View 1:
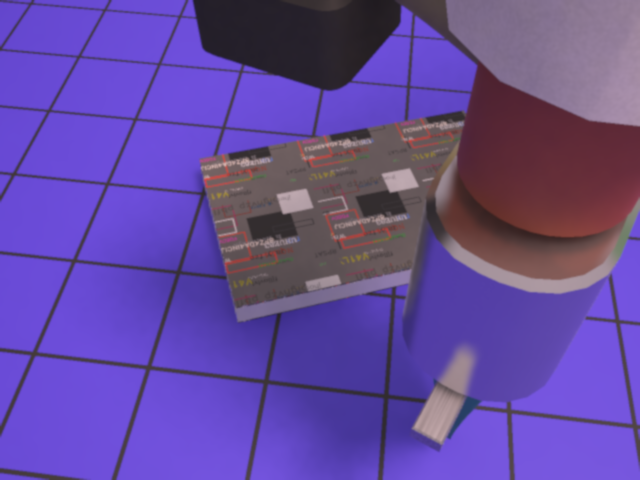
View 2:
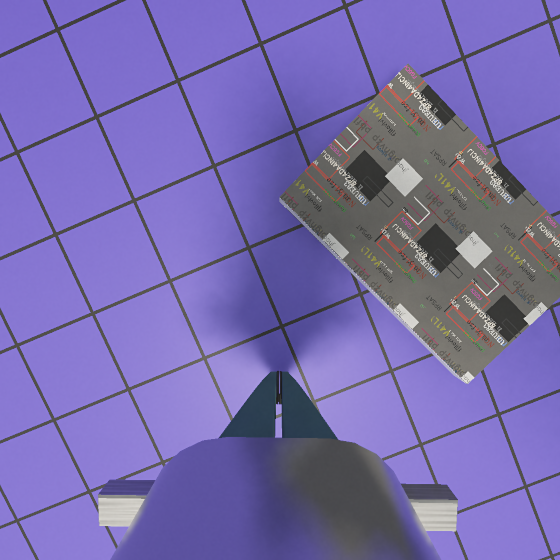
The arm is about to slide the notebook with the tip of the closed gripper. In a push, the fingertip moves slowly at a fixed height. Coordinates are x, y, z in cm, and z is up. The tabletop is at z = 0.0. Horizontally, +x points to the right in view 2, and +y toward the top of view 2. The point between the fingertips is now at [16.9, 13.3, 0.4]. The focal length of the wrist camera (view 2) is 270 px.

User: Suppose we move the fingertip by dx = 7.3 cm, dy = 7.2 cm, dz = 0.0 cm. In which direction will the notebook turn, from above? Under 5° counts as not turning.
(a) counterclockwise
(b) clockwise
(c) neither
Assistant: c

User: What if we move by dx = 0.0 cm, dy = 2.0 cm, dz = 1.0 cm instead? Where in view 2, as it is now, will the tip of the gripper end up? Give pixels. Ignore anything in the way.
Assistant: [279, 347]

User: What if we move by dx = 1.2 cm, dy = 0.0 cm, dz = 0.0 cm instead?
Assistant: [299, 375]
